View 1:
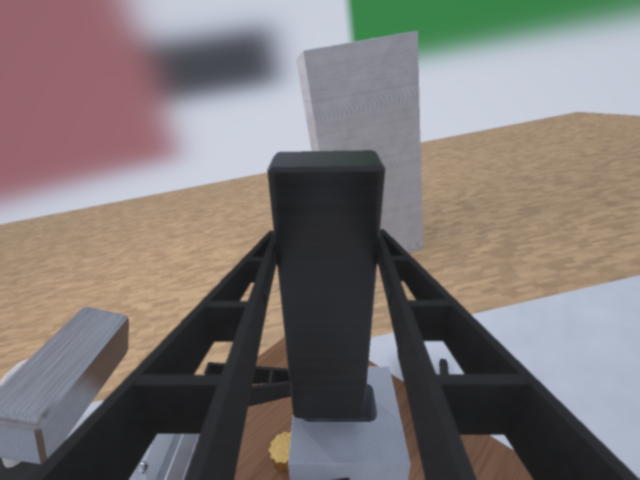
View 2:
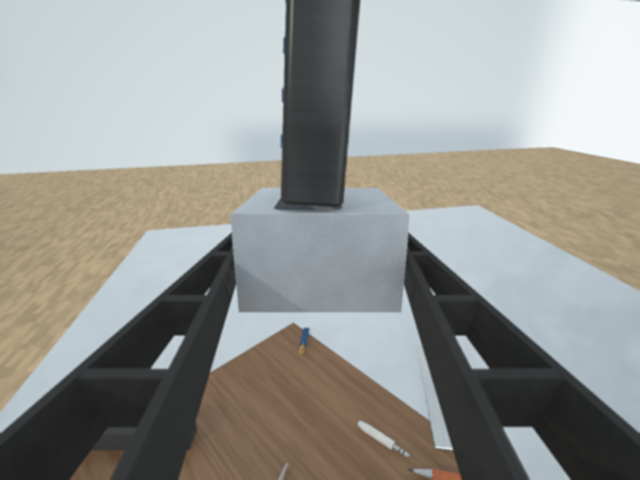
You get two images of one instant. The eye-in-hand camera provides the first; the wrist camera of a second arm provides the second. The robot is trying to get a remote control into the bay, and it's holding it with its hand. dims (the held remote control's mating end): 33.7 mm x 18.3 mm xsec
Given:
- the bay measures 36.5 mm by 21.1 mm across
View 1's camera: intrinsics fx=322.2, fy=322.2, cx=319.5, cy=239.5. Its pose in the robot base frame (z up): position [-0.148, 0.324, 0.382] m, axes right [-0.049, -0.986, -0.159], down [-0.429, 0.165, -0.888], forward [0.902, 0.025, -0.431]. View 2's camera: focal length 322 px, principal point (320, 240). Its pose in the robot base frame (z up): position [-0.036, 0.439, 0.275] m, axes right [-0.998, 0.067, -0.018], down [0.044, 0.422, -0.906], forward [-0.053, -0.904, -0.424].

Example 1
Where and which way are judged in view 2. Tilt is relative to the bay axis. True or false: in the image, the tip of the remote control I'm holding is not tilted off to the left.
False

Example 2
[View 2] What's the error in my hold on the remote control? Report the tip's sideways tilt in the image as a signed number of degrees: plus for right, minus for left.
-4°

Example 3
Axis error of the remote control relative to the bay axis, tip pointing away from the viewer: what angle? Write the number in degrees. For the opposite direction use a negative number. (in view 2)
0

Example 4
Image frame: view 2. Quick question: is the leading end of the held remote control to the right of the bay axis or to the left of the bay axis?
right

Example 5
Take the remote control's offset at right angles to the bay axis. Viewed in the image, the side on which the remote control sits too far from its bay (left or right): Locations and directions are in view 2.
Right

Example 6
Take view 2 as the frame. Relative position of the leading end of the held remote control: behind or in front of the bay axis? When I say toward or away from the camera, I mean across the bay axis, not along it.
in front
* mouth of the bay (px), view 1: (338, 401)
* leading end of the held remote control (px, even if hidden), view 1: (328, 401)
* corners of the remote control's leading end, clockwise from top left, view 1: (297, 386), (358, 386), (362, 417), (295, 417)
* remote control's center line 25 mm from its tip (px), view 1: (328, 367)
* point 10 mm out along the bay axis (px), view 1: (338, 387)
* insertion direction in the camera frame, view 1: [0.02, 0.89, 0.45]
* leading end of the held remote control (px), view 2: (312, 196)
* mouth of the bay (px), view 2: (309, 199)
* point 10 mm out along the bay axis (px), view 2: (309, 170)
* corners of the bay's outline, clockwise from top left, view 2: (284, 191), (337, 191), (343, 210), (271, 210)
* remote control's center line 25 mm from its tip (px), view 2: (317, 116)
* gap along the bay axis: 1.8 mm
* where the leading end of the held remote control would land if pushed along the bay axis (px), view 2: (312, 202)
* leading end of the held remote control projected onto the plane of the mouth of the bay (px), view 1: (328, 403)
